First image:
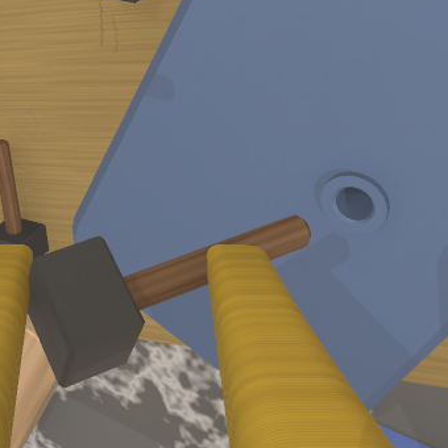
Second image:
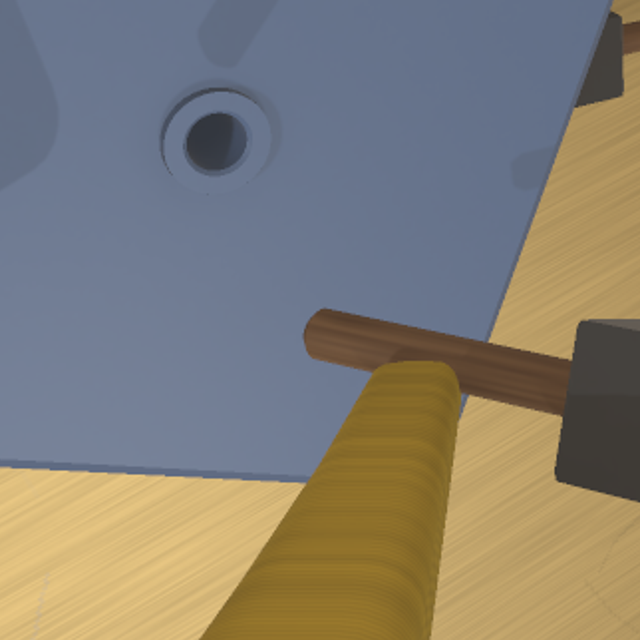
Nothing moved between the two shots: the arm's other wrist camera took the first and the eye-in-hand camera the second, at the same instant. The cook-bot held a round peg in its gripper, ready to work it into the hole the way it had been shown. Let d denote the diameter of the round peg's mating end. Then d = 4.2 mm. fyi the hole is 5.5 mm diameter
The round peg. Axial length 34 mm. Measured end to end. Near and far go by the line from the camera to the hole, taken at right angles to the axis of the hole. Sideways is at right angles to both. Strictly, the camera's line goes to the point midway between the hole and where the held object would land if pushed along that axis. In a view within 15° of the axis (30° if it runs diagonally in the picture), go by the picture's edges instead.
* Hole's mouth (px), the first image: (353, 205)
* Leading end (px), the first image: (304, 229)
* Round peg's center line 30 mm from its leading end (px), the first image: (80, 312)
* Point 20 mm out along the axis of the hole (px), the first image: (303, 282)
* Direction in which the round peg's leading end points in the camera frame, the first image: [0.89, -0.27, 0.35]
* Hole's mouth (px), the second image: (218, 143)
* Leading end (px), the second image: (313, 332)
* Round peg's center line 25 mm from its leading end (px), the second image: (590, 393)
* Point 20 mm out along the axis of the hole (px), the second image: (293, 228)
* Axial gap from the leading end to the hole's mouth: 0.0211 m
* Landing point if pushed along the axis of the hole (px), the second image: (234, 232)
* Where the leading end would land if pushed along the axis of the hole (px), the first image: (357, 151)
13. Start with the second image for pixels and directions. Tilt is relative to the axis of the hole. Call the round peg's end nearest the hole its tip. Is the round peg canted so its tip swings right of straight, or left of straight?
Left
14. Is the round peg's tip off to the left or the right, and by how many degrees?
The left, 33.2°
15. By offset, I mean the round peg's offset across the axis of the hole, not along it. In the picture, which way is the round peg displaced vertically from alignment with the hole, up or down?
Down
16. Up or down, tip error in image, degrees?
Down 3.1°
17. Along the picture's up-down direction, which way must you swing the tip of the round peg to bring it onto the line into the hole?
Upward
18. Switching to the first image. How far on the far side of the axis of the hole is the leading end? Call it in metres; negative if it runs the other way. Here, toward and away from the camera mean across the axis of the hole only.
-0.0082
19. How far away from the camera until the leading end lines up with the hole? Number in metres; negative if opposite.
0.0082
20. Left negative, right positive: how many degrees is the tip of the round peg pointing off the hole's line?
29.7°
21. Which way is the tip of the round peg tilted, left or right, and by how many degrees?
Right, 29.7 degrees
